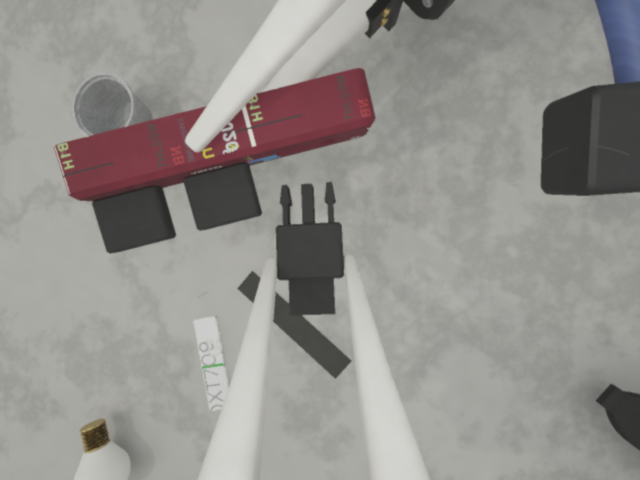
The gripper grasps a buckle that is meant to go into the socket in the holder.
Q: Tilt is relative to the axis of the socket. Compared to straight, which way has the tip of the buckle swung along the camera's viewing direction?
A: Away from the camera
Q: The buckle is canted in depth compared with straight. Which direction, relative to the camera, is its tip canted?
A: Away from the camera
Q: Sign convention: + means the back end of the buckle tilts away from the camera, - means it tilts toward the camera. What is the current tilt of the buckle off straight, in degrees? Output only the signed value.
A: -9
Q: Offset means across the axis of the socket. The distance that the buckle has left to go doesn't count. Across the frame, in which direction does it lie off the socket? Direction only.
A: left
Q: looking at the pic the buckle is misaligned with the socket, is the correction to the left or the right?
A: to the right
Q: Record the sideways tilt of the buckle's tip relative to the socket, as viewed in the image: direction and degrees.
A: Right, 12°
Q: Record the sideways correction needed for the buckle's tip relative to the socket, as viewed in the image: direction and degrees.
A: Left, 12°
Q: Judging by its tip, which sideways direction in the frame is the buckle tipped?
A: Right
